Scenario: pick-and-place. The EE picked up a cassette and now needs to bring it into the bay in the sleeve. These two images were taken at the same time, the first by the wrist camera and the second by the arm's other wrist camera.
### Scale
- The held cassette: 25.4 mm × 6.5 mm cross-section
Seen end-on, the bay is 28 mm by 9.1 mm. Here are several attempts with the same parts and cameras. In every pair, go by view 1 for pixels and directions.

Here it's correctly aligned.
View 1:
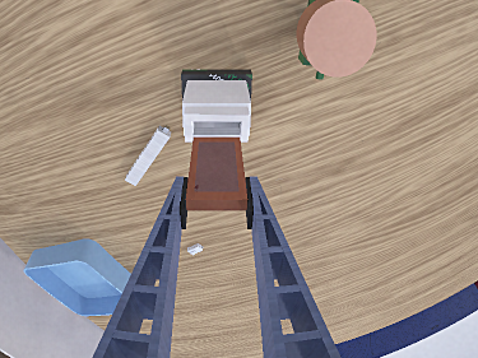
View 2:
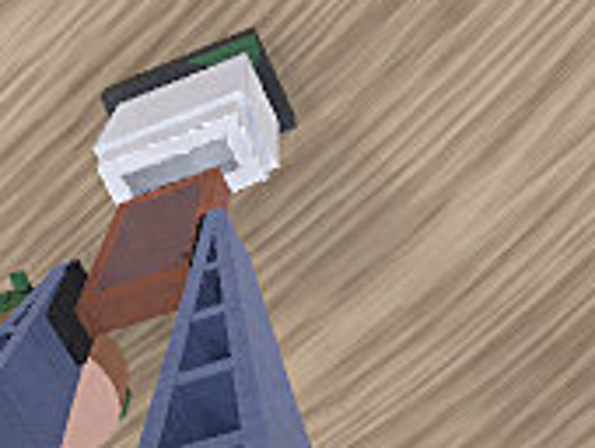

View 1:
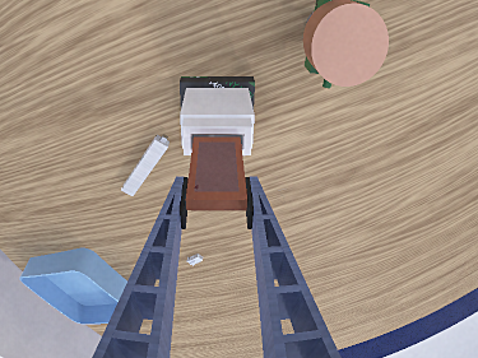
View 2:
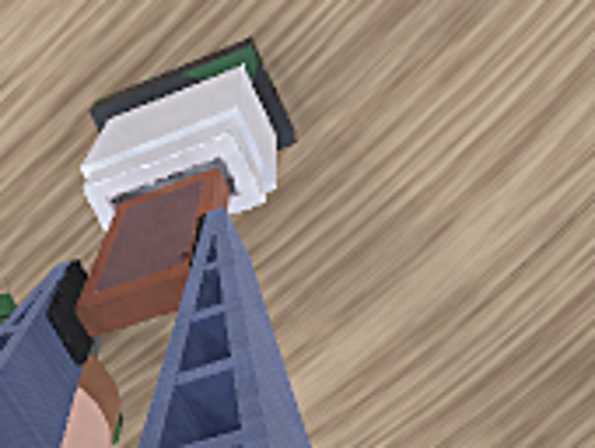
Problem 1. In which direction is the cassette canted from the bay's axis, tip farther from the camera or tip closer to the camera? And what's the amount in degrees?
0°

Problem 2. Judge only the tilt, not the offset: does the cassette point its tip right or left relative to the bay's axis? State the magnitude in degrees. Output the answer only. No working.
0°

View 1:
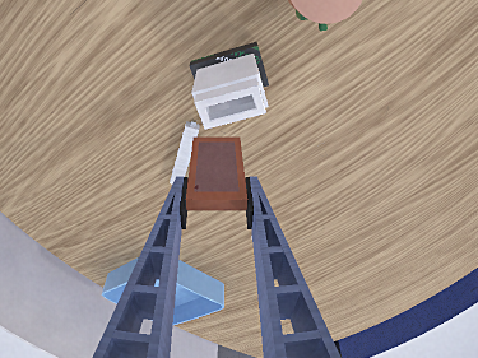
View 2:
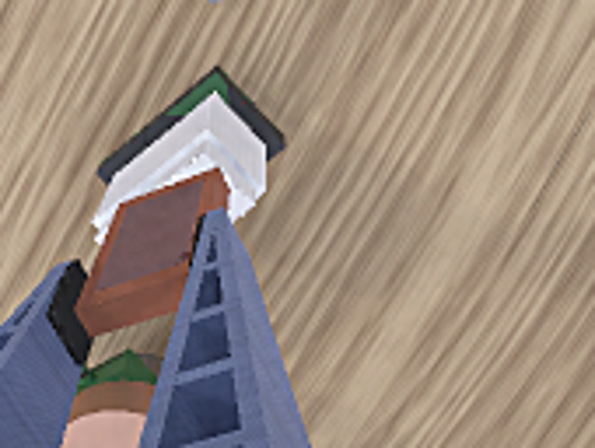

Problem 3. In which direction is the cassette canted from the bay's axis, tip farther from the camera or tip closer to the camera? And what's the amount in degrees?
Farther, 2°

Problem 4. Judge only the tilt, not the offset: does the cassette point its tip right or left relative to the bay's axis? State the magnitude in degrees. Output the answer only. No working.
Left, 2°

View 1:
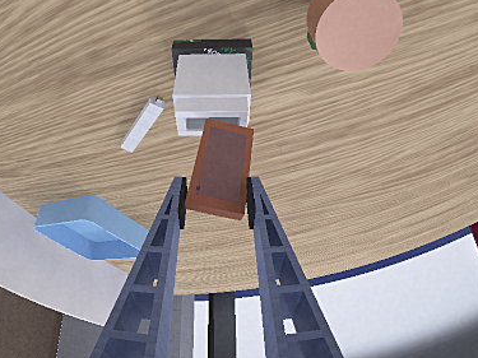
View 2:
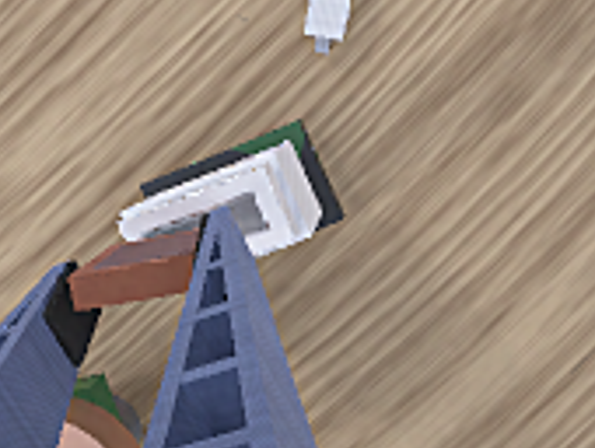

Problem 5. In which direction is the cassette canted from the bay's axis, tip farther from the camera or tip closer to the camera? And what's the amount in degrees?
0°

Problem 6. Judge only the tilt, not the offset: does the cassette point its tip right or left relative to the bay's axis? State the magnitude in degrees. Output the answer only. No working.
Right, 9°
